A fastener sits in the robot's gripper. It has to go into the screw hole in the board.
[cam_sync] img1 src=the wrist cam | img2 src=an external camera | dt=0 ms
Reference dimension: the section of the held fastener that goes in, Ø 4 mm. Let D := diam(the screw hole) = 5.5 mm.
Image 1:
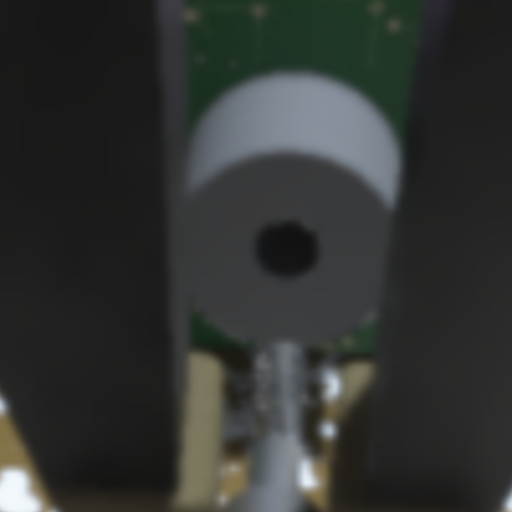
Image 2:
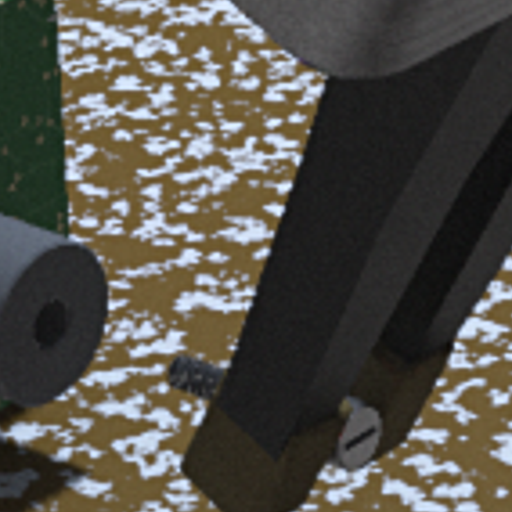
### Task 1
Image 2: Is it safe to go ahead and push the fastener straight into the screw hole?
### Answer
Yes. It's lined up and straight, so push it straight in.
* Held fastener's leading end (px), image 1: (281, 364)
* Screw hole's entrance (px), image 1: (287, 252)
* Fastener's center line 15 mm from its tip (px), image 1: (274, 475)
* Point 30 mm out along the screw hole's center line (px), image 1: (276, 448)
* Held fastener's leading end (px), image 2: (178, 370)
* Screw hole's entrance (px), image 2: (52, 324)
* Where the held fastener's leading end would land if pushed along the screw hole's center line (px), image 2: (52, 324)
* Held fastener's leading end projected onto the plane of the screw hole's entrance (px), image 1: (287, 251)
